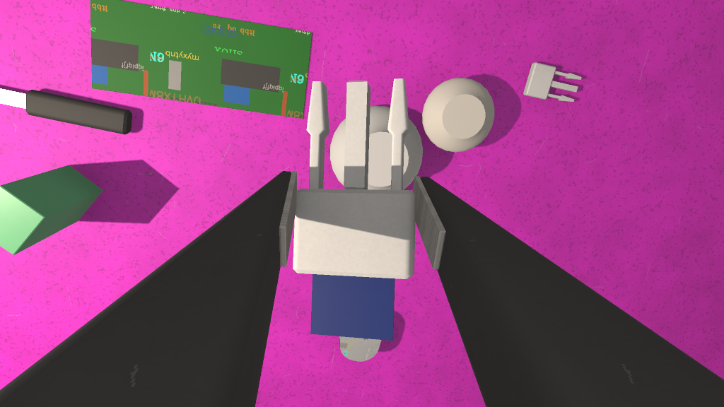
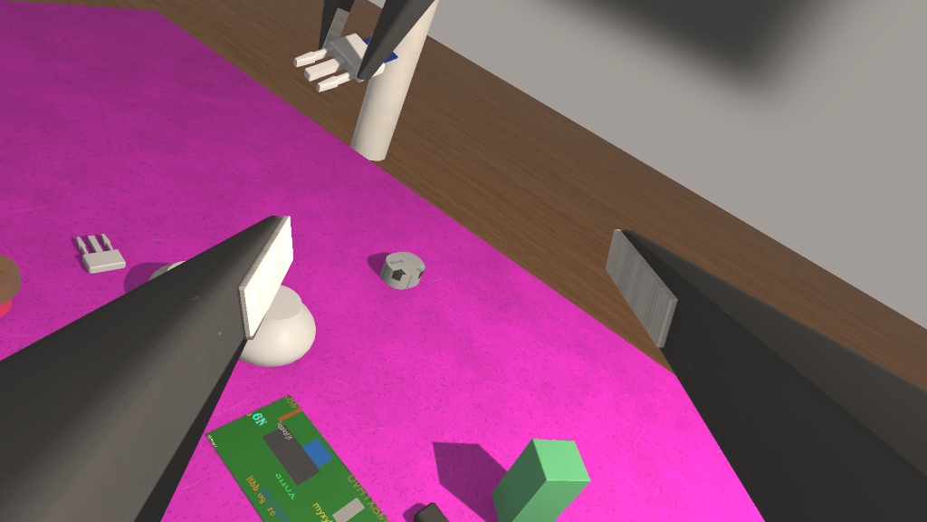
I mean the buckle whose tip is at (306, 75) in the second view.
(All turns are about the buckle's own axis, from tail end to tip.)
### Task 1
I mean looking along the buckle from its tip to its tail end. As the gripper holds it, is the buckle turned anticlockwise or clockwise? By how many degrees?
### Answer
clockwise, 15°
